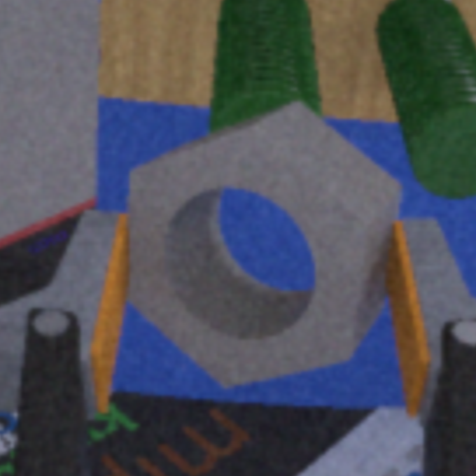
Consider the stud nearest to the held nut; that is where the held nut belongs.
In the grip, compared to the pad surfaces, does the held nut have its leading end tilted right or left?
right
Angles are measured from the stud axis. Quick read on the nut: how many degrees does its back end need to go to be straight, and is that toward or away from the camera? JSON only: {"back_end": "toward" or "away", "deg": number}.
{"back_end": "away", "deg": 19}
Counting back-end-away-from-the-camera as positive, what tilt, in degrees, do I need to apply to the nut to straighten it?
19 degrees
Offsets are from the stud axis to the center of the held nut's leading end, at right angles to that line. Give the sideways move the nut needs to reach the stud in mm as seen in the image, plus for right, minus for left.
-3 mm
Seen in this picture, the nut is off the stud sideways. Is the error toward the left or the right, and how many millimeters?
Toward the right, 3 mm
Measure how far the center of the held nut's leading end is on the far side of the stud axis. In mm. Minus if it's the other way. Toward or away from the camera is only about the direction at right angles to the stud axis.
0
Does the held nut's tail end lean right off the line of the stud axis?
no
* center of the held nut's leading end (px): (285, 224)
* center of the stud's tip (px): (266, 142)
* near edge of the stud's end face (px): (265, 95)
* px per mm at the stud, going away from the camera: 4.2
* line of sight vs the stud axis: 33°
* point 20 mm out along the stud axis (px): (267, 203)
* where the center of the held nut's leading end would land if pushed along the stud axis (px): (281, 140)
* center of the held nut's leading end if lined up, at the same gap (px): (267, 226)
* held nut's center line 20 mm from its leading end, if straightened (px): (287, 304)
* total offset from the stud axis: 3 mm
